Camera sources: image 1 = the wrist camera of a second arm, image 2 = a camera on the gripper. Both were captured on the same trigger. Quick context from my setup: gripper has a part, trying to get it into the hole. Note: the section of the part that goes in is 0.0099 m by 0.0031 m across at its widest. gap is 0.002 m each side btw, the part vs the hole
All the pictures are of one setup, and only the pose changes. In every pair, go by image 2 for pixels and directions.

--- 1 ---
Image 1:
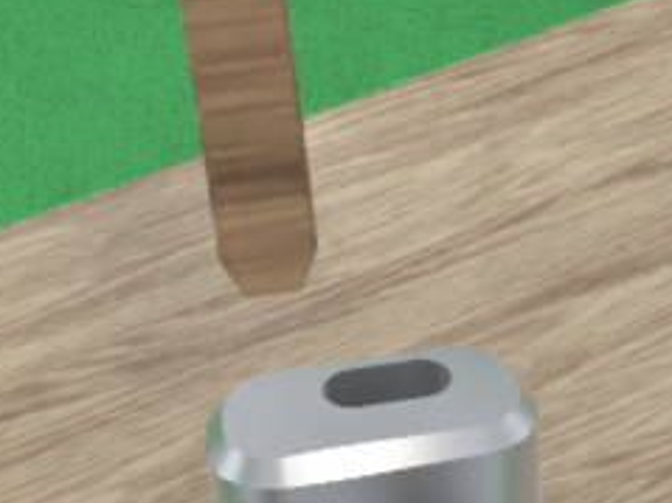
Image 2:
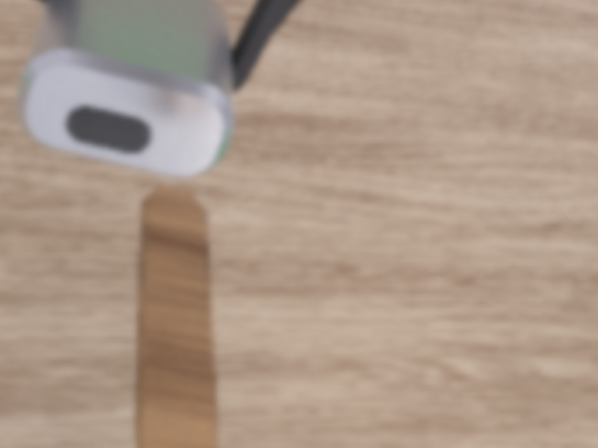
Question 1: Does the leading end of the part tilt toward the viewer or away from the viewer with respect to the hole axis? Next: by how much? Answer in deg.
4 degrees toward

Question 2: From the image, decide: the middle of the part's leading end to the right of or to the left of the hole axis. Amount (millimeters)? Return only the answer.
11 mm right

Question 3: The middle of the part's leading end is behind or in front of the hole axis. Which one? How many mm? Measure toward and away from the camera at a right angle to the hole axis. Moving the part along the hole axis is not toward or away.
3 mm behind

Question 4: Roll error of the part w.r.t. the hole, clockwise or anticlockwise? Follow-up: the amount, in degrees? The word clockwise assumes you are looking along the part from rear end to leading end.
1 degree clockwise

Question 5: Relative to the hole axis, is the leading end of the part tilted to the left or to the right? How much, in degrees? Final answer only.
2 degrees left

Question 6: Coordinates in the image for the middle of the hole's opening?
(108, 130)

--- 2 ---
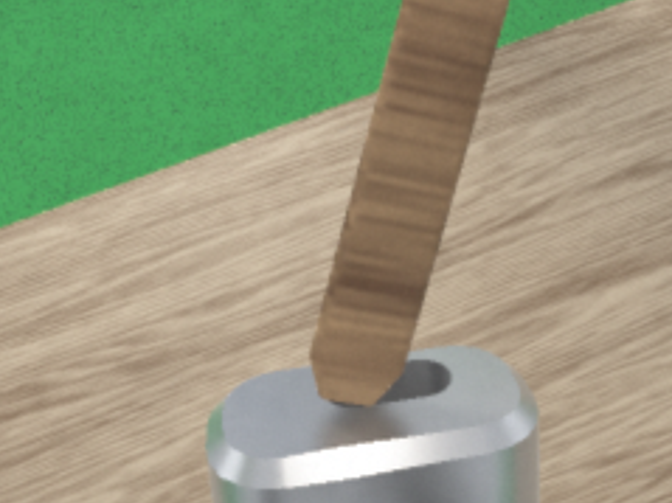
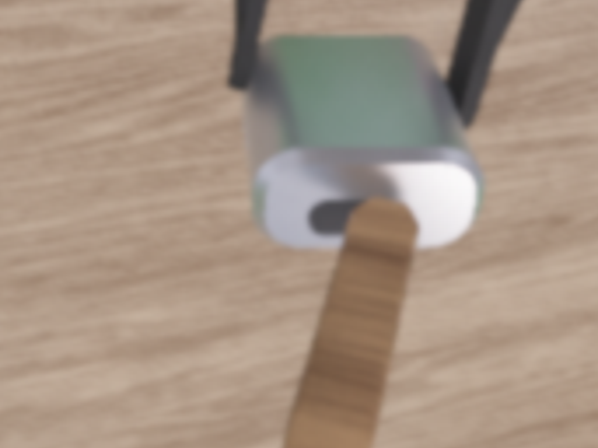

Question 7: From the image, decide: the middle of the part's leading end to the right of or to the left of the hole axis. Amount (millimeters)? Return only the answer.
5 mm right

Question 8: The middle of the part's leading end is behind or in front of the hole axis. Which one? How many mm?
2 mm in front

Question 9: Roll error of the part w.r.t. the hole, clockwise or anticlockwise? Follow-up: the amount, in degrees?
0 degrees

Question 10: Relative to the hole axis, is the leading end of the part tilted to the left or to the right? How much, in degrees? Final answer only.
18 degrees right

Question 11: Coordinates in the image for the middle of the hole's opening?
(353, 217)

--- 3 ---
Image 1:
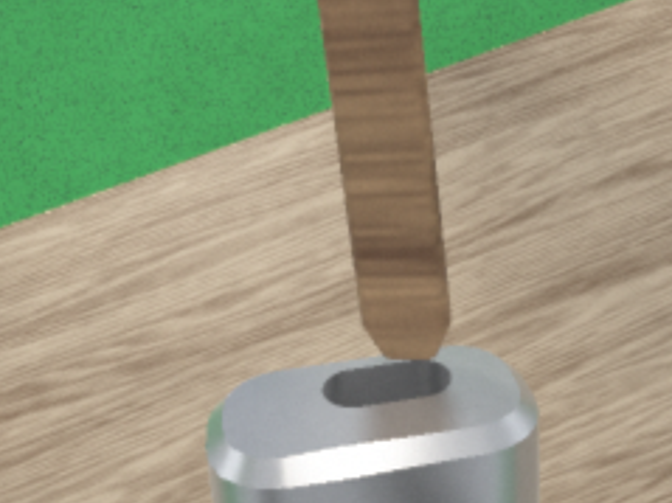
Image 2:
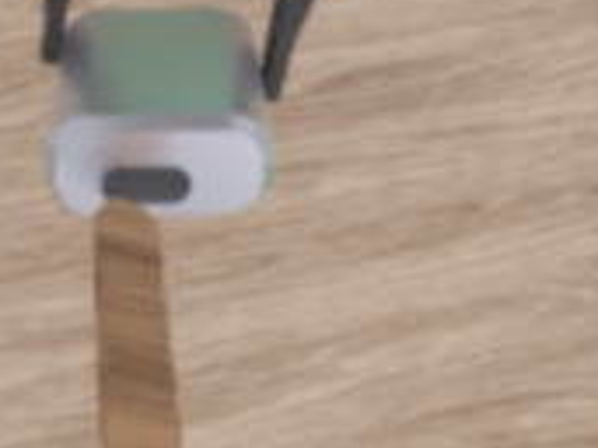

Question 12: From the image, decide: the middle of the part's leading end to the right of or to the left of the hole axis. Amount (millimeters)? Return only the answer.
3 mm left

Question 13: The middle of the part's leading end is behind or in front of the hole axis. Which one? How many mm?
3 mm behind

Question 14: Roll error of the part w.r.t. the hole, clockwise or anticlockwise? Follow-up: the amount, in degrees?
21 degrees clockwise

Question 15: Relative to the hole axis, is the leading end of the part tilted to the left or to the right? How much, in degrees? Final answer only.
4 degrees left

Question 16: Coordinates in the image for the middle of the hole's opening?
(145, 185)

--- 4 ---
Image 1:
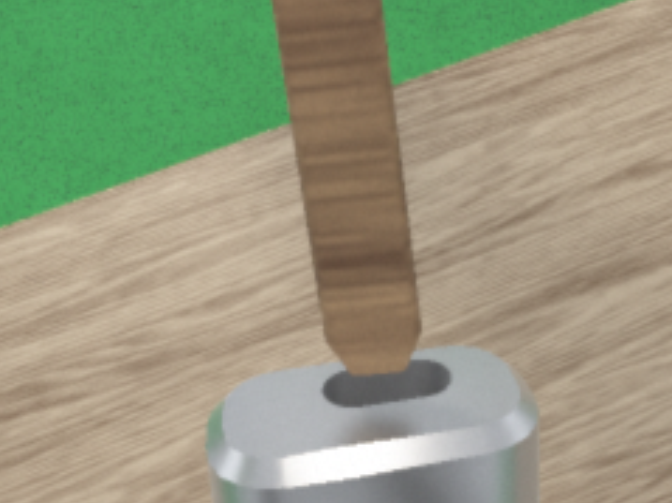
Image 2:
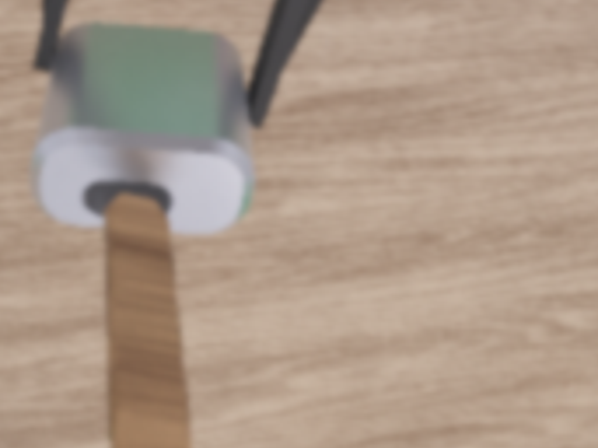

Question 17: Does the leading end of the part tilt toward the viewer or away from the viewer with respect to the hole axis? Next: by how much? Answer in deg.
0 degrees

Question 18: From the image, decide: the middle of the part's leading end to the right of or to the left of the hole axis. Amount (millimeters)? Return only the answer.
1 mm right

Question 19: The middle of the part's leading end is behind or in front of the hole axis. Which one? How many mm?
2 mm in front

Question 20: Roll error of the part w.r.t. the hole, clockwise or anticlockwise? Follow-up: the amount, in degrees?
13 degrees clockwise

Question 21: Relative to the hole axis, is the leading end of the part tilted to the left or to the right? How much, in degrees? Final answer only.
4 degrees left

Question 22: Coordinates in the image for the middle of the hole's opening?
(127, 200)

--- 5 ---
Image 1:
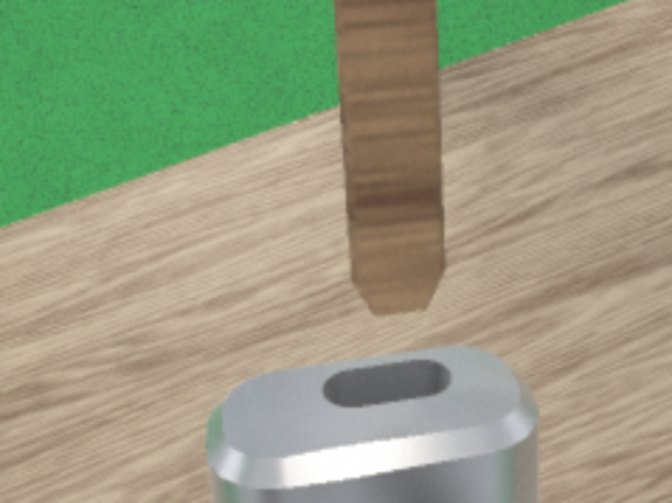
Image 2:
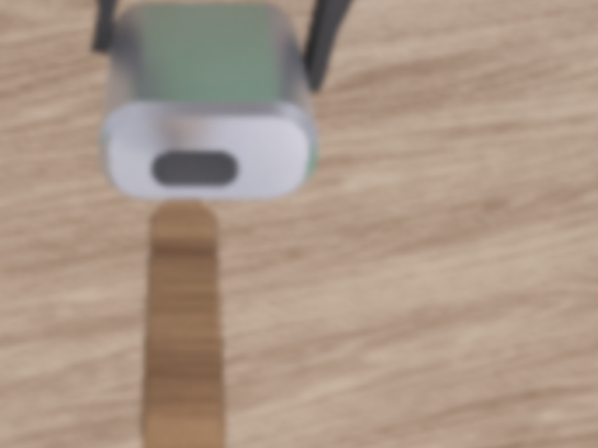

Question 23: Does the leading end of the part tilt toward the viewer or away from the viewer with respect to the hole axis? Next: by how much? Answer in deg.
0 degrees

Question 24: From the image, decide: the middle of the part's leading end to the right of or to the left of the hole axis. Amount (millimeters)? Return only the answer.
2 mm left

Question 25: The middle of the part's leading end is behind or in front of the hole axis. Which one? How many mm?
0 mm

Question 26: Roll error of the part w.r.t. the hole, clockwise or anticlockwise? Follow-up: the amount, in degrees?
0 degrees

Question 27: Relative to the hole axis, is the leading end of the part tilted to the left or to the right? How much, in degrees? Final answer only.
0 degrees

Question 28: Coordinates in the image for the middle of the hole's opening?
(195, 169)
